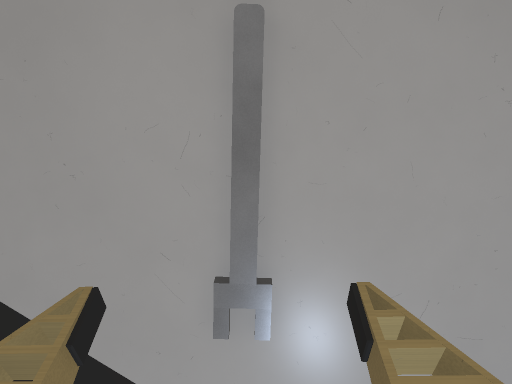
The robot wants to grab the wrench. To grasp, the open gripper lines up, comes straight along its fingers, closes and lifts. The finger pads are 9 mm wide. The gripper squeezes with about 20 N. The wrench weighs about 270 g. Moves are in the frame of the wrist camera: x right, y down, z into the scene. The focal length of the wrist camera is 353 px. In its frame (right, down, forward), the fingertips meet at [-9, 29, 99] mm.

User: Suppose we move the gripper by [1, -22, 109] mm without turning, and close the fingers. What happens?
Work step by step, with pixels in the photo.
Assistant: Open fingertips: [185, 204] and [301, 202]
Their height above the table: 7 mm
Way in: clear.
The fingers overlap it by 4 mm from their tips.
Width at the pads: 16 mm
Once gripped, the pads press on it head-on.
Weight: about 270 g
Center of mass: [245, 200]
The pads can hold that.
Answer: It's held firmly, and lifts cleanly.

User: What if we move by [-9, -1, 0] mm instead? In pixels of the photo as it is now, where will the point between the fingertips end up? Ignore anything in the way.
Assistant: [193, 290]

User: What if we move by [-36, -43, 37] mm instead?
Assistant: [141, 154]

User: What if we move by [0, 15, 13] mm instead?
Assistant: [228, 329]

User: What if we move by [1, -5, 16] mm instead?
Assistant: [231, 264]

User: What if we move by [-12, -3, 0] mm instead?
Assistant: [183, 283]

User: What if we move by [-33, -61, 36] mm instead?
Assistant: [147, 107]

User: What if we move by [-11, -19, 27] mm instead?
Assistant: [200, 220]
